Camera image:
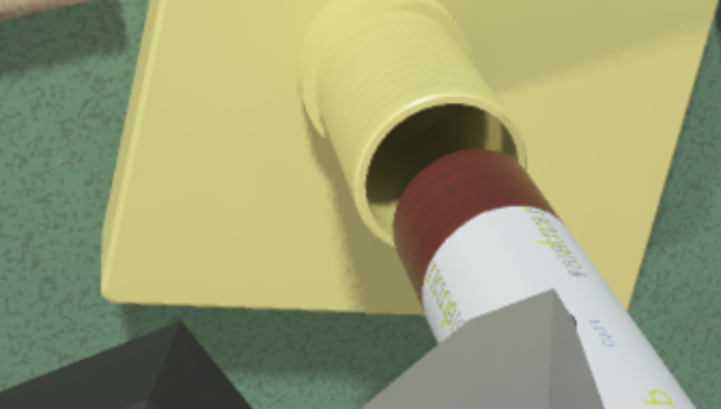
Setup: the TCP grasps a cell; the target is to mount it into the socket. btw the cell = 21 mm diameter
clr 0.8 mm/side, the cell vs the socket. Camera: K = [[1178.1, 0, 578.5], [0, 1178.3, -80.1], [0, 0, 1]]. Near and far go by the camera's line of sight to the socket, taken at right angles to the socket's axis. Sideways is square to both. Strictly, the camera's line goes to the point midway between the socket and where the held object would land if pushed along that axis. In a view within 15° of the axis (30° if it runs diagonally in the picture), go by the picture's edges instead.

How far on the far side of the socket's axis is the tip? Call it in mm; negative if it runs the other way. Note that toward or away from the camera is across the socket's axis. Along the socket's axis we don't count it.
+4.0
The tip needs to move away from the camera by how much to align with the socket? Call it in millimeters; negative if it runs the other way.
-4.0
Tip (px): [465, 215]
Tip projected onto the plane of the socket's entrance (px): [455, 197]
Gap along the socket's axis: 5.4 mm
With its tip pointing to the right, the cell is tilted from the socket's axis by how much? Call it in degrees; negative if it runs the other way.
-1
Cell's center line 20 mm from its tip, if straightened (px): [507, 292]
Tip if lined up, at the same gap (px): [453, 194]
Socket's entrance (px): [443, 176]
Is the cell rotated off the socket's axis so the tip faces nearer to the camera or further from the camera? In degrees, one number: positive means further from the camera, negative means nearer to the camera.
-3
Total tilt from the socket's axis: 3 degrees
